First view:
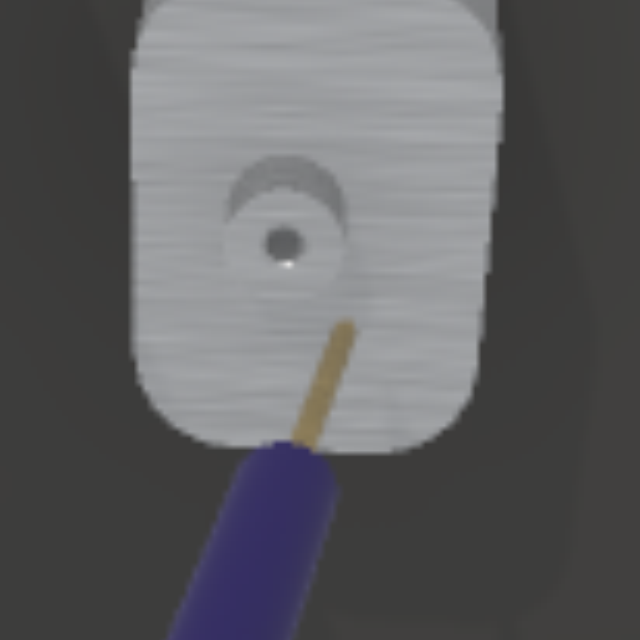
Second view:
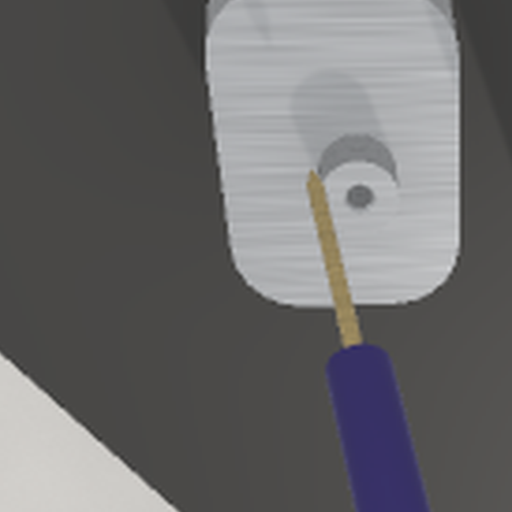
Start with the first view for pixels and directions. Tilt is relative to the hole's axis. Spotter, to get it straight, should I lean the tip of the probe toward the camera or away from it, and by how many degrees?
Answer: Toward the camera, 7°
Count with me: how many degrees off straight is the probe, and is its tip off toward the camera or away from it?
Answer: 7 degrees, away from the camera.
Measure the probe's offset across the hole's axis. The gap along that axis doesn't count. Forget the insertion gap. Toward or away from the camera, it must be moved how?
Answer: Toward the camera
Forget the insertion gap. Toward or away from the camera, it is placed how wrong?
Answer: Too far away from the camera
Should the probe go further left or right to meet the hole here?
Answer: left
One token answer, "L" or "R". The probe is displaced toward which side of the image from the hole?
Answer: R
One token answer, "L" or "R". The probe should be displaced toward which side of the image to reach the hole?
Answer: L
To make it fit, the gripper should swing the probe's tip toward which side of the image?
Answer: Left
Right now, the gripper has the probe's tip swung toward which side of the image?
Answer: Right
